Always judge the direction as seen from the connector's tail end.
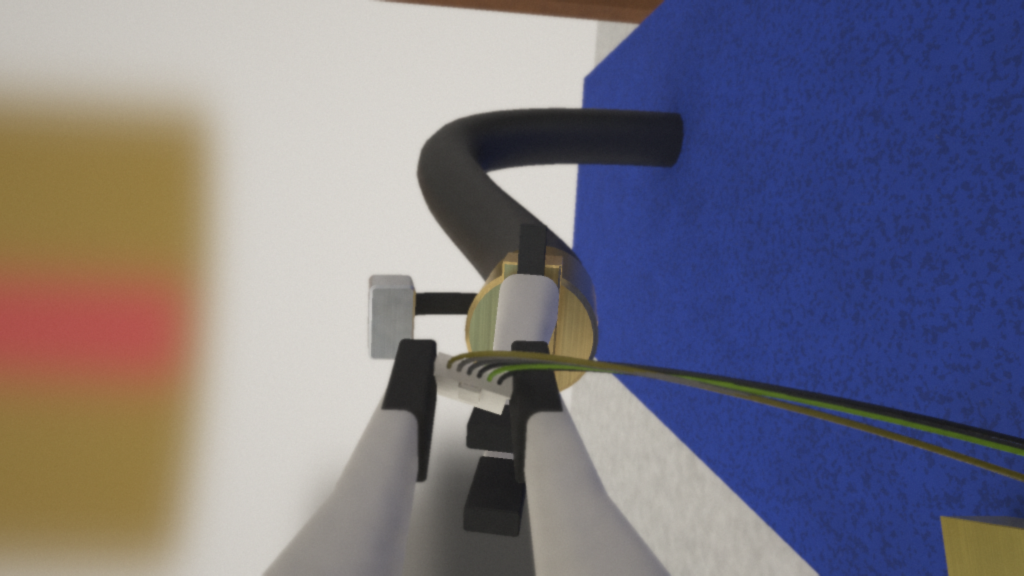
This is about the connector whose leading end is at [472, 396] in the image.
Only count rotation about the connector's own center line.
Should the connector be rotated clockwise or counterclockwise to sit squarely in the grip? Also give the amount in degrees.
17 degrees counterclockwise

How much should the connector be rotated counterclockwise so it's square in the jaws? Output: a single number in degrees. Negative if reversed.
17
